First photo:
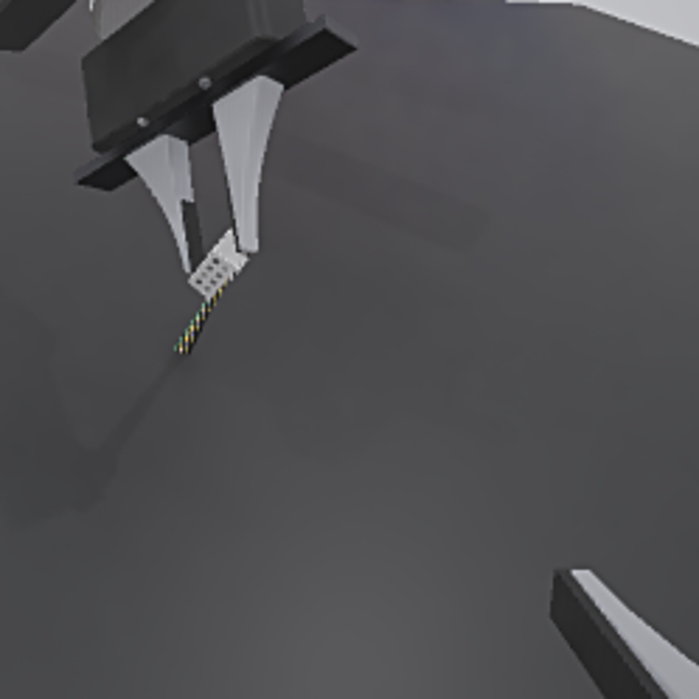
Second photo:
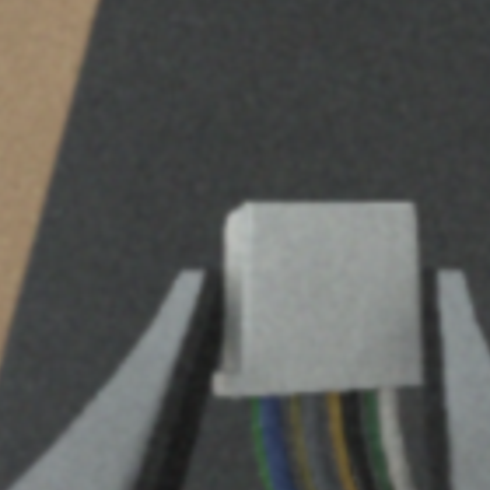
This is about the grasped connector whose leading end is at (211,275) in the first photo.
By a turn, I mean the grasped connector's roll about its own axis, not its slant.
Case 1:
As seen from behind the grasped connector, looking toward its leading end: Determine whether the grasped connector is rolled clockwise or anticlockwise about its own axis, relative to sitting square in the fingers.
Clockwise
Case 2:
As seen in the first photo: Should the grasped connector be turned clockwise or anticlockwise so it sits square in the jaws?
Clockwise
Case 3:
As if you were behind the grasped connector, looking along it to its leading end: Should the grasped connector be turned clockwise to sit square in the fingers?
No
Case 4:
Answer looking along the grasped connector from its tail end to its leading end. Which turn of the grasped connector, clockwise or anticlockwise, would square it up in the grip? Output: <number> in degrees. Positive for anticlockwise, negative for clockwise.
21
